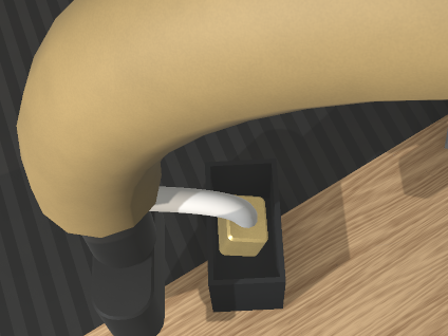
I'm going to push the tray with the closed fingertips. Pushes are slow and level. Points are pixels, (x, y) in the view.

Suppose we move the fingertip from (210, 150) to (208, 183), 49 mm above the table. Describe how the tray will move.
It slides, and turns counterclockwise by about 10° (seen from above).
